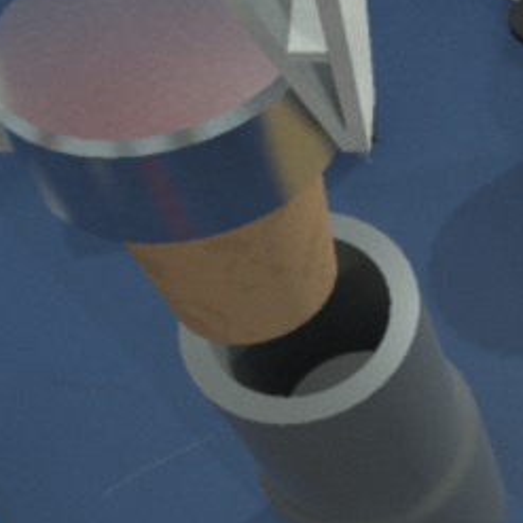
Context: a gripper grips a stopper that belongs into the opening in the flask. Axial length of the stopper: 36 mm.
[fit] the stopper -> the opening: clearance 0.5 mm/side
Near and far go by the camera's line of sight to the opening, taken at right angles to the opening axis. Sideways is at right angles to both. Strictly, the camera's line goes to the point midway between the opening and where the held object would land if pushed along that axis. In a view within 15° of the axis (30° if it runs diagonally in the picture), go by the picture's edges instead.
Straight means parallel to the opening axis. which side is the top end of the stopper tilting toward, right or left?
right

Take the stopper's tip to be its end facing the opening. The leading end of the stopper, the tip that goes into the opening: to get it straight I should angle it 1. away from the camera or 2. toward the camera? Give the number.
1

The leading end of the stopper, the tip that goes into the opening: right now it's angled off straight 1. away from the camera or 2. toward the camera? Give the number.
2

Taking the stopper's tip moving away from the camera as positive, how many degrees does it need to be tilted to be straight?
9°

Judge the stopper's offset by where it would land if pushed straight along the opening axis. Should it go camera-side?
No.

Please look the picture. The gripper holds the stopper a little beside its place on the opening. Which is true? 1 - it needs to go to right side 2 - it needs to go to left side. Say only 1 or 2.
1
